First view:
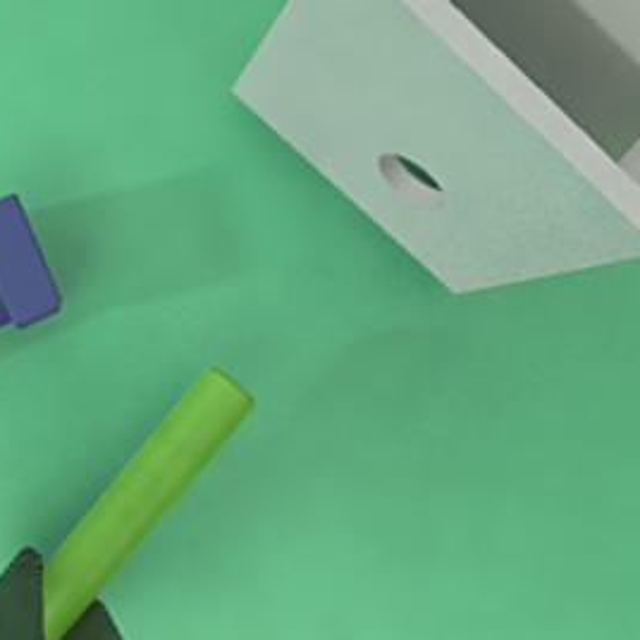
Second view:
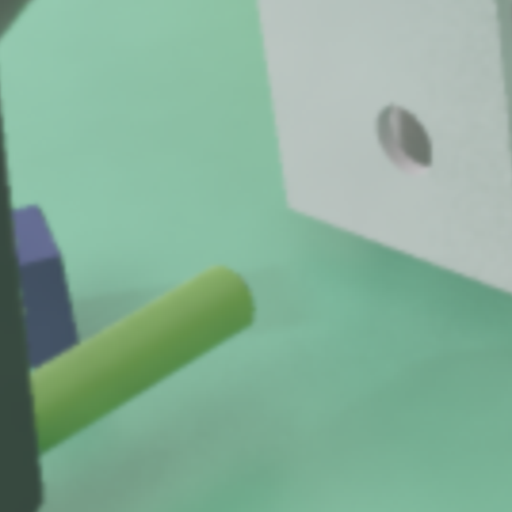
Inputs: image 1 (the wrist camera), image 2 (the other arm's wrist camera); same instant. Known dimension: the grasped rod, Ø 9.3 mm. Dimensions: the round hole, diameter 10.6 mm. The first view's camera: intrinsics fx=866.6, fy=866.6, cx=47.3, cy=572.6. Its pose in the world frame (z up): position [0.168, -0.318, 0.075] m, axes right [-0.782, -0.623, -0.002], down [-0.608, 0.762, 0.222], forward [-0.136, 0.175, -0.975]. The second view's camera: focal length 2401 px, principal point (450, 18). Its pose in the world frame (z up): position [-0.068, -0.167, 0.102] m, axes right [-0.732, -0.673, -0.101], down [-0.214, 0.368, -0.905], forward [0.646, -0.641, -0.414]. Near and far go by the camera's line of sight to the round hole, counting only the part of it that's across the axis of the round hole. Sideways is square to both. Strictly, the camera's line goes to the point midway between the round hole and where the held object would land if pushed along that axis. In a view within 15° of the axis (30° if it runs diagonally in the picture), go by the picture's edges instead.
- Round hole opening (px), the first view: (411, 182)
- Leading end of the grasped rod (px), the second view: (234, 294)
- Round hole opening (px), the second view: (404, 140)
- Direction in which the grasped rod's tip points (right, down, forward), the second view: [0.67, -0.37, 0.64]

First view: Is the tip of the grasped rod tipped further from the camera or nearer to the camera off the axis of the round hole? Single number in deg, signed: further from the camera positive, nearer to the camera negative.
0
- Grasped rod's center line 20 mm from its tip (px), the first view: (146, 489)
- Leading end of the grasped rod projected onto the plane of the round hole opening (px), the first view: (389, 194)
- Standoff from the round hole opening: 33.4 mm

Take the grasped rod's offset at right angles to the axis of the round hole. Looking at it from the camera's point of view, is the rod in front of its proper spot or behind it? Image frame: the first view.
behind
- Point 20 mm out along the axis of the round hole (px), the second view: (300, 200)
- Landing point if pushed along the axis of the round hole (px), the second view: (410, 188)
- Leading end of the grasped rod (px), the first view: (233, 384)

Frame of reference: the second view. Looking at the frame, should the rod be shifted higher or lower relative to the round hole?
Higher

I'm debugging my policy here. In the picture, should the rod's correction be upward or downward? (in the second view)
Upward
